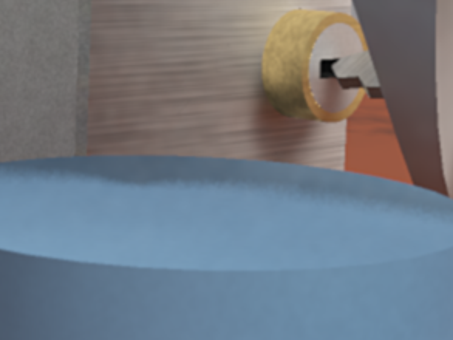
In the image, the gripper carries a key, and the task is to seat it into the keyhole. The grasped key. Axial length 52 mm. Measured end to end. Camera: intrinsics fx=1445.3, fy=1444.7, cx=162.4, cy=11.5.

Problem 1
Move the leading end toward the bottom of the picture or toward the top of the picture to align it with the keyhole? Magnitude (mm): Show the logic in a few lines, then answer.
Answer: Leading end at [339, 68], keyhole at [336, 67]
Gap along the axis ≈ 0.4 mm
Pushed straight in, it lands at [337, 67]
Its miss has a component of 0.1 px toward the top of the picture
Scale that way ≈ 6.16 px/mm
Offset = 0.1 / 6.16 = 0.0 mm
Answer: 0.0 mm
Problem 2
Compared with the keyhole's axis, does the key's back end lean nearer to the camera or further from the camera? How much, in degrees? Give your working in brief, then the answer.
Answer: If it were straight, the key would be seen about 53° from end-on
It's seen about 48° from end-on
Its back end leans 53 - 48 = 5° nearer to the camera, so its leading end points further from the camera
Answer: Nearer, 5°
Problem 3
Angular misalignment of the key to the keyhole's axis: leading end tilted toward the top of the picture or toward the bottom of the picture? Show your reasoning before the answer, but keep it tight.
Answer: Leading end at [339, 68]
10 mm back along its center line: [385, 81]
If it were straight, that would be at [390, 74]
The difference has a component of 8.3 px toward the bottom of the picture
At about 6.37 px/mm, that's 8.3 / 6.37 = 1.3 mm
Its back end leans asin(1.3 / 10) = 7° that way, so its leading end points toward the top of the picture
Answer: Up
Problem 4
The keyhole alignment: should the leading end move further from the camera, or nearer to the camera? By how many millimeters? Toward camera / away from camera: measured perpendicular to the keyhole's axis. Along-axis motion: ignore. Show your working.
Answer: Leading end at [339, 68], keyhole at [336, 67]
Gap along the axis ≈ 0.4 mm
Pushed straight in, it lands at [337, 67]
Its miss has a component of 0.4 px further from the camera
Scale that way ≈ 3.76 px/mm
Offset = 0.4 / 3.76 = 0.1 mm
Answer: Nearer, 0.1 mm
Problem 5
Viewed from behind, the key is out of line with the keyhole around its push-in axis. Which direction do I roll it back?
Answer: Clockwise
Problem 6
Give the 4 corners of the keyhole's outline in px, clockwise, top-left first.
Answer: [319, 59], [354, 56], [353, 76], [318, 79]
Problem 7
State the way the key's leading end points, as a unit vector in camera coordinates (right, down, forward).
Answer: [-0.63, -0.19, 0.76]
